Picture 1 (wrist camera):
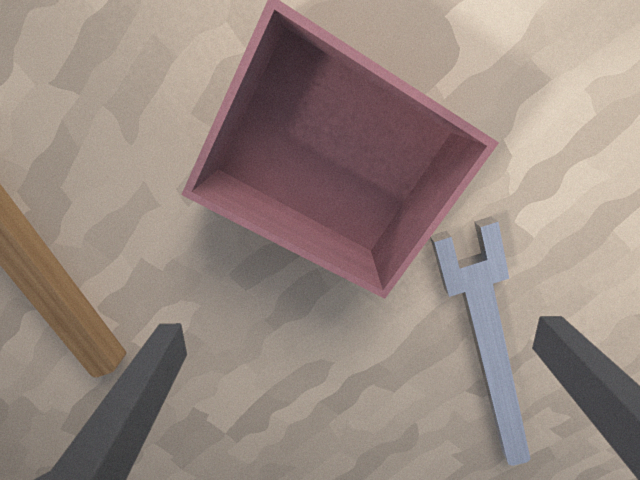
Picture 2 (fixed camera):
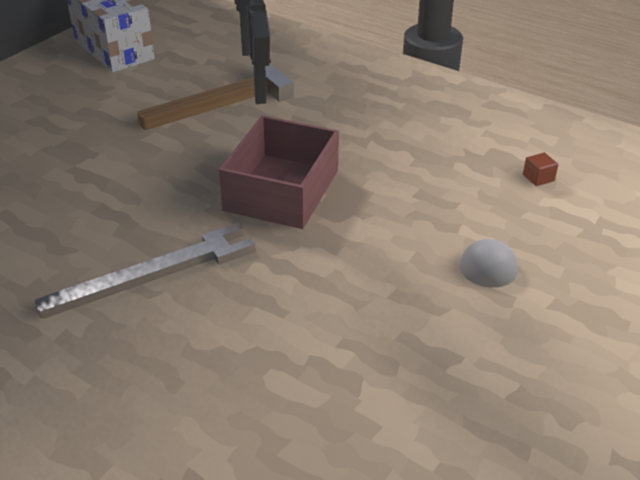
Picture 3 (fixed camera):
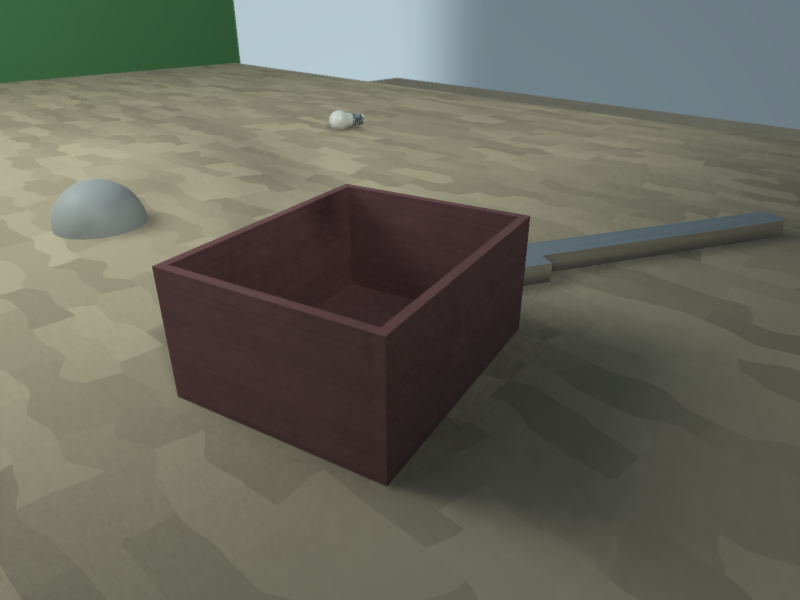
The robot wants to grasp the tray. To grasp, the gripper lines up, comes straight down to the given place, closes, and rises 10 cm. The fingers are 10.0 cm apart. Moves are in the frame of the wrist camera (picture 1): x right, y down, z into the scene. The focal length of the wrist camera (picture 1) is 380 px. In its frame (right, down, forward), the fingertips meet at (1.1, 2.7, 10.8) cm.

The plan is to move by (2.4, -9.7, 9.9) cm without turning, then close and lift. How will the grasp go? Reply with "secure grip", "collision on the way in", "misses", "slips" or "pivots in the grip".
secure grip
